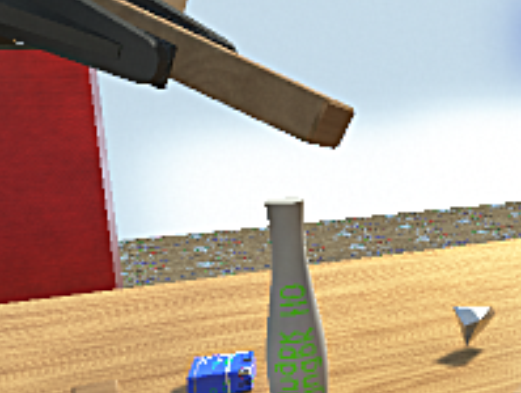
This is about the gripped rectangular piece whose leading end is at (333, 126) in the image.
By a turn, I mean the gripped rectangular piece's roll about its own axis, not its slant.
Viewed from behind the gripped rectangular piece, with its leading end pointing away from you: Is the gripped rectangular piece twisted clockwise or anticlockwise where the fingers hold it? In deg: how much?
anticlockwise, 13.7°

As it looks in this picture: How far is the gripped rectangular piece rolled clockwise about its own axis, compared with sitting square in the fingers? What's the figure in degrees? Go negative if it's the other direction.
13.7

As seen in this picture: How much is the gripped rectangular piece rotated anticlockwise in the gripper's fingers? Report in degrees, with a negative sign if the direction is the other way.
-13.7
